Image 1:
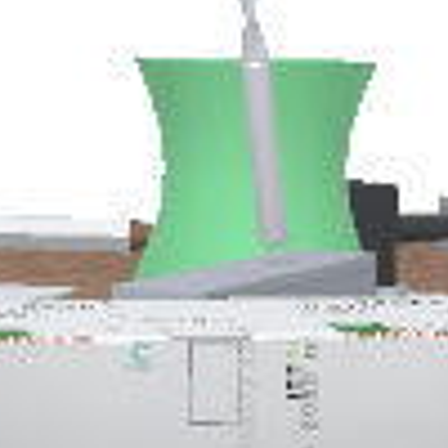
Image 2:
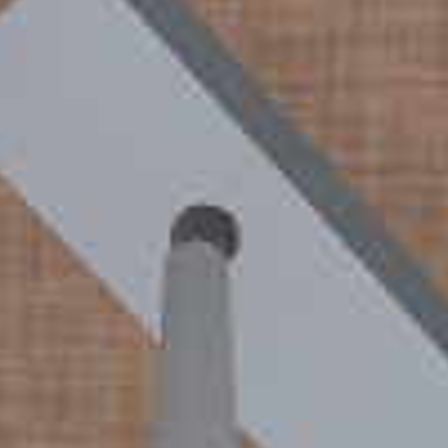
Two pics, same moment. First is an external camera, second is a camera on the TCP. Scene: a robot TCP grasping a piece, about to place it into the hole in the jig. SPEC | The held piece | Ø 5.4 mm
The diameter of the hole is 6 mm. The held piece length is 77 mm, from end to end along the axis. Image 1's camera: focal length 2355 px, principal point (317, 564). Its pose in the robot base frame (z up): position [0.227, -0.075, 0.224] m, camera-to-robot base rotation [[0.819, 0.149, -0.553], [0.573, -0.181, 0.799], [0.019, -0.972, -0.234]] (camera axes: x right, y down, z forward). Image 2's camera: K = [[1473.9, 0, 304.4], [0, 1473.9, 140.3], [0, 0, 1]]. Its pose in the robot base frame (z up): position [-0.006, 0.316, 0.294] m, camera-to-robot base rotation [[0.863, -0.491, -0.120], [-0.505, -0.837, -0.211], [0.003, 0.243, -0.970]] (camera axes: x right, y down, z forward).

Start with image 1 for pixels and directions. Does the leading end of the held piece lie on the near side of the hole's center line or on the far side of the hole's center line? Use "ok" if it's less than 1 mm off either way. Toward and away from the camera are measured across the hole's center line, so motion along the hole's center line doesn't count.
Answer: ok
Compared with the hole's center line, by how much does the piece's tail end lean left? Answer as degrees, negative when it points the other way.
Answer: 7
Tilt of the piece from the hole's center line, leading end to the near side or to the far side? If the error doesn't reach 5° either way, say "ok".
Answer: far side
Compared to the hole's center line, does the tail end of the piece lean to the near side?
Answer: yes
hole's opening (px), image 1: (282, 262)
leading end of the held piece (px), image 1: (274, 244)
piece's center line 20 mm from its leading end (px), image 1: (263, 139)
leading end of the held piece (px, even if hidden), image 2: (196, 266)
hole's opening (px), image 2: (204, 237)
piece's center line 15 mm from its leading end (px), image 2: (196, 362)
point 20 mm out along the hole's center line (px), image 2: (187, 323)
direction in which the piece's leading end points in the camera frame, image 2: [-0.07, -0.39, 0.92]
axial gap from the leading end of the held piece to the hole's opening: 3.4 mm
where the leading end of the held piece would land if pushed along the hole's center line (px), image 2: (198, 253)
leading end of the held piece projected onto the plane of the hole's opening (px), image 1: (274, 262)
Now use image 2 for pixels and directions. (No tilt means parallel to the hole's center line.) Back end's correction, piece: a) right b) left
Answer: b
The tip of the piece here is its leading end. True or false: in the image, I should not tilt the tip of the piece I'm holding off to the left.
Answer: True
